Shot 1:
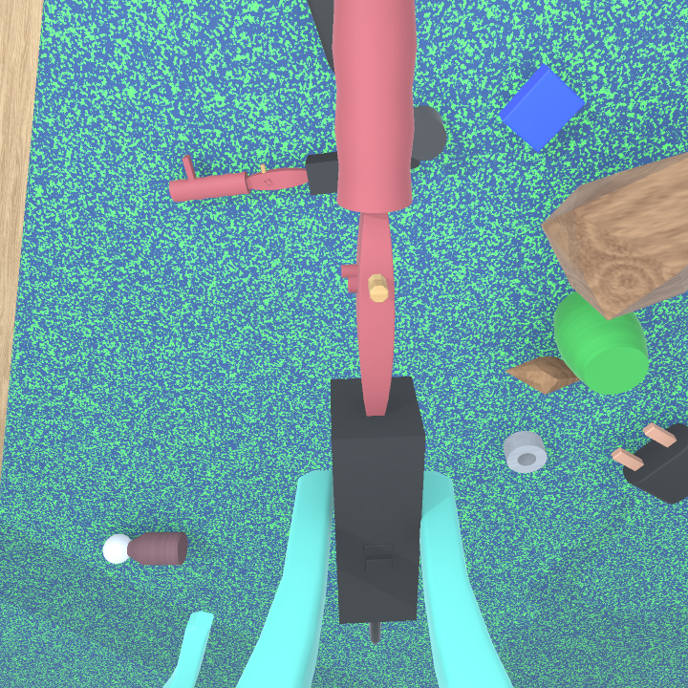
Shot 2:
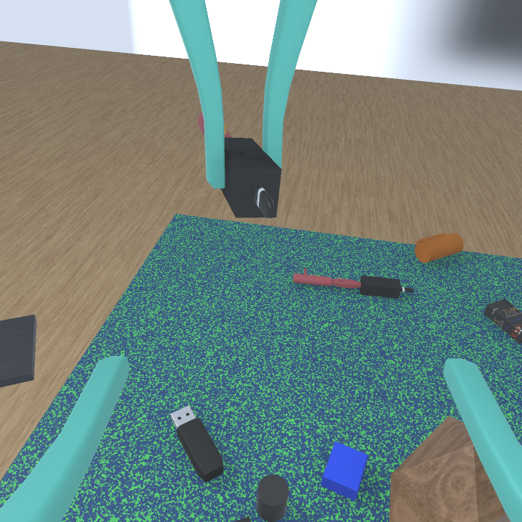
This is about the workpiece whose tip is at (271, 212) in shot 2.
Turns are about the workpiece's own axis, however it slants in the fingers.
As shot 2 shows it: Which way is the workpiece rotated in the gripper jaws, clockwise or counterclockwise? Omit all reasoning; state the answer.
Clockwise

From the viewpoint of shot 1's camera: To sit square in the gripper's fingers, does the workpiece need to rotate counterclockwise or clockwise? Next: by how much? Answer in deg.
4° clockwise
